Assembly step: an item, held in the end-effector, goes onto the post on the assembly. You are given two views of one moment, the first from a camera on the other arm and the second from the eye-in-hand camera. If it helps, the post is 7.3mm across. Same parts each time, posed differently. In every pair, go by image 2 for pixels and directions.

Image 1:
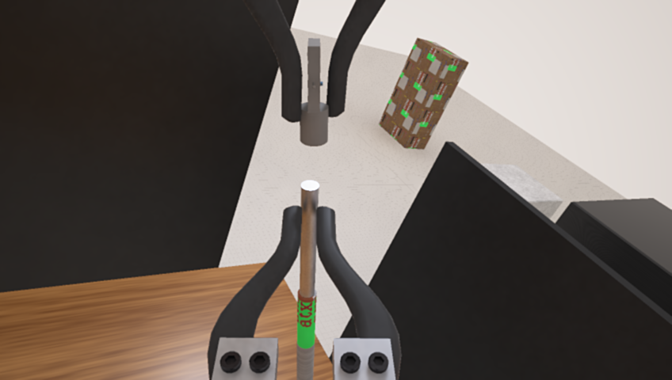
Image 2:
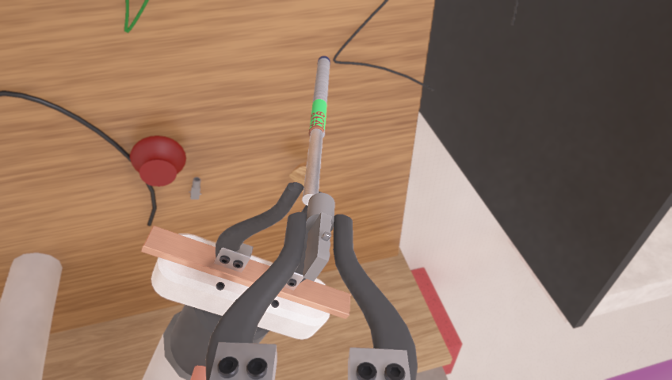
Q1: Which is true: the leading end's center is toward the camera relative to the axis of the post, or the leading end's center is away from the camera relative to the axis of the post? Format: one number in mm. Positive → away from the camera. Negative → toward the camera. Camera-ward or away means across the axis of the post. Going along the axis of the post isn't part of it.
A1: -10.3
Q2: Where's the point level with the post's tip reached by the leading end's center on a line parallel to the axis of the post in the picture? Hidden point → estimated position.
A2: (323, 183)

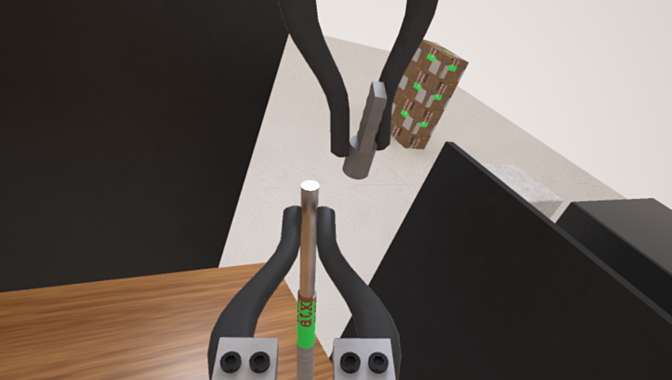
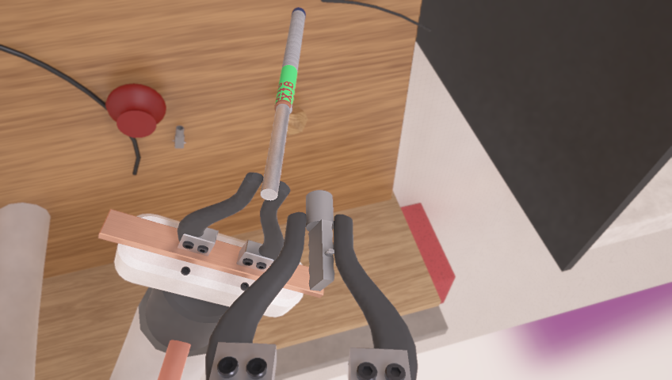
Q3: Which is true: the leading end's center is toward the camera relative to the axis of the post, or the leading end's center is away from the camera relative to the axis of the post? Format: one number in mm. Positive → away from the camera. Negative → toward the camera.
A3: -3.4
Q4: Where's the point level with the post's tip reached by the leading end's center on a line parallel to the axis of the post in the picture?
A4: (319, 194)

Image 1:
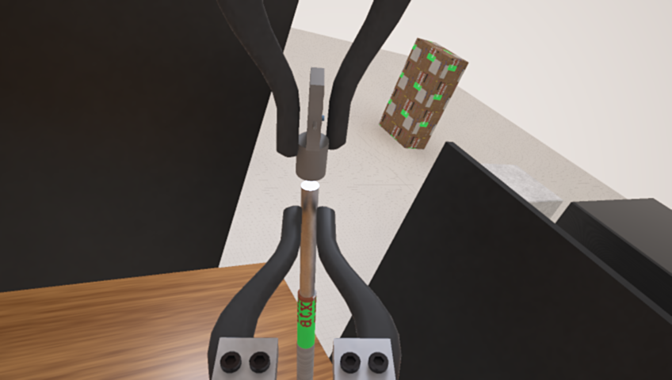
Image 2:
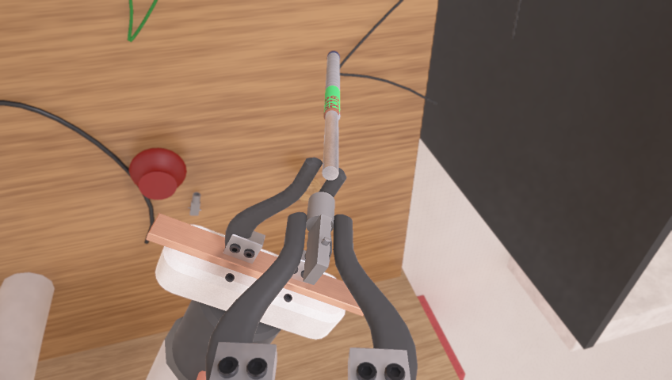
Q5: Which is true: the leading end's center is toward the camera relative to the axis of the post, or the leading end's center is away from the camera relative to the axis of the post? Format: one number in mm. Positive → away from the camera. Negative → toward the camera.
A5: 7.5
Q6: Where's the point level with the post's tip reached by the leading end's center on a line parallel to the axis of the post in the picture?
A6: (322, 187)

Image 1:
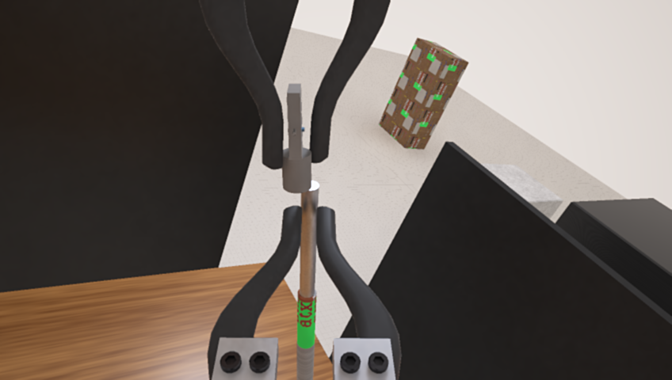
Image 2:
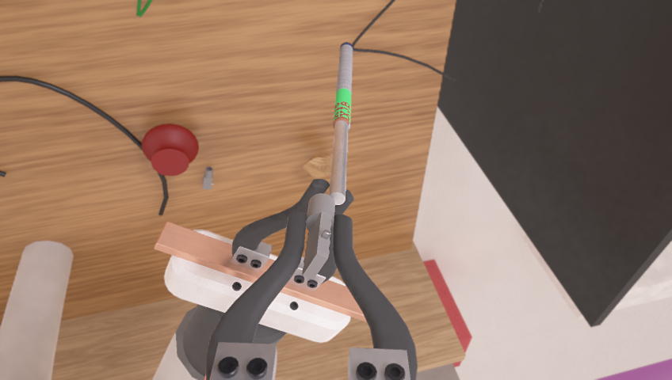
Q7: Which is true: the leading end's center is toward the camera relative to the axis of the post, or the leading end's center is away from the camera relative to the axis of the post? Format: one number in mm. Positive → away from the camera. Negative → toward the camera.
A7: 2.0
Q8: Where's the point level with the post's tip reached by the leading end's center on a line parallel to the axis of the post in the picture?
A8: (322, 201)

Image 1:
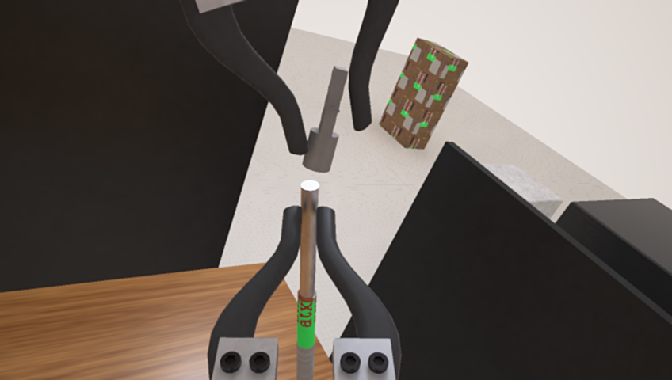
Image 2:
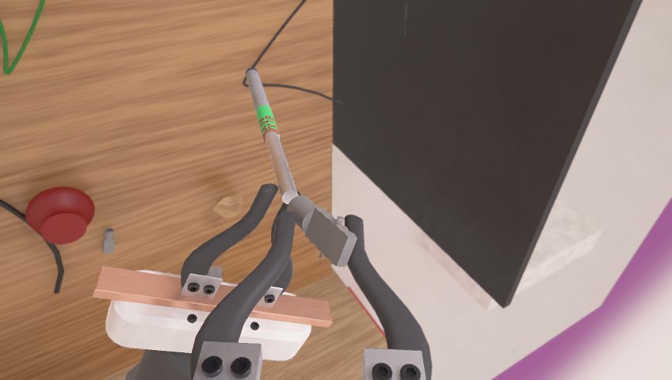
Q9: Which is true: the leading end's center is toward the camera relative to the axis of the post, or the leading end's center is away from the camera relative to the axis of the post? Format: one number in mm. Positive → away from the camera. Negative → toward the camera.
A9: 0.7
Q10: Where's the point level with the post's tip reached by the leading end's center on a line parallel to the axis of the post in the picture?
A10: (295, 197)

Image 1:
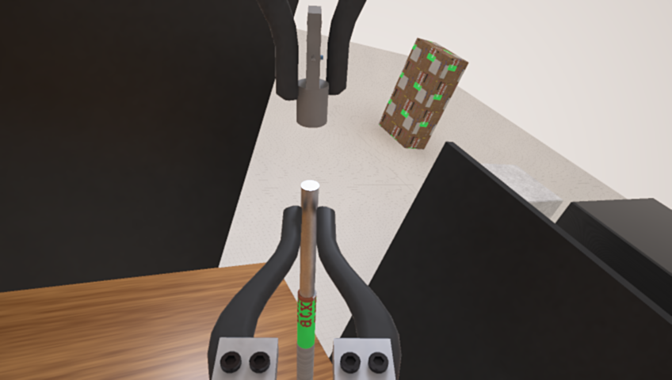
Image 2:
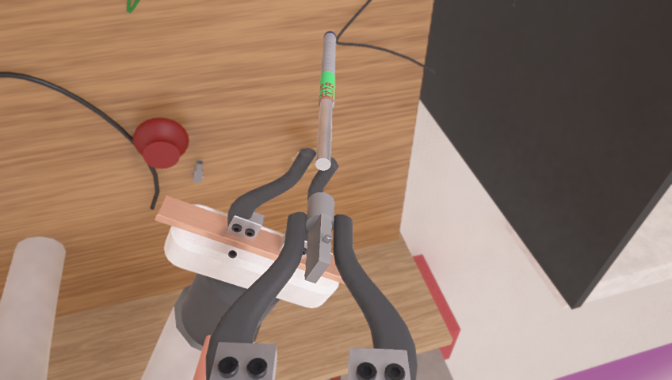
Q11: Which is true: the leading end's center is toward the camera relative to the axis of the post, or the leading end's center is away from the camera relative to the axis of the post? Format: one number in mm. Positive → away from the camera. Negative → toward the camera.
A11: 0.0
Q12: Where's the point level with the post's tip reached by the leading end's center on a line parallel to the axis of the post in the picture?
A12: (323, 164)
